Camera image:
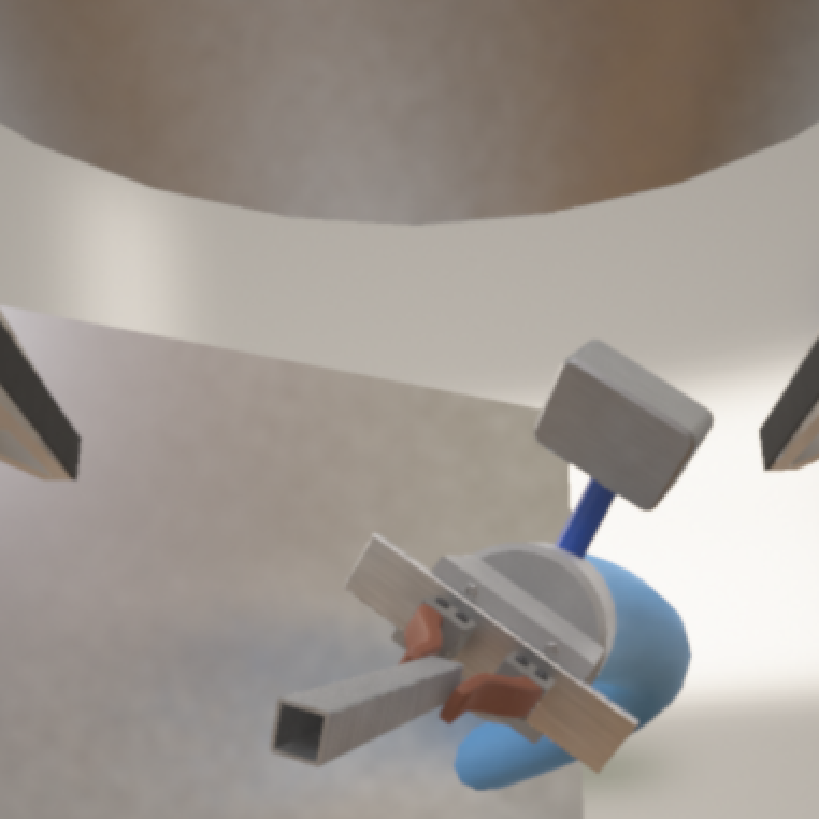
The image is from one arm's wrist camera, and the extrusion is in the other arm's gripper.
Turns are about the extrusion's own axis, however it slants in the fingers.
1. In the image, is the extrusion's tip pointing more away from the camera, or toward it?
Toward

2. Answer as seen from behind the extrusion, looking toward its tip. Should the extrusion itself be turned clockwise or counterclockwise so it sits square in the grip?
Counterclockwise

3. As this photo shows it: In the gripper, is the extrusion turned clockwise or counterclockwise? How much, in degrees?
Counterclockwise, 21 degrees

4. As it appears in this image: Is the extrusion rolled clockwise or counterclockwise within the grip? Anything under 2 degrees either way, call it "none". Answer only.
Counterclockwise
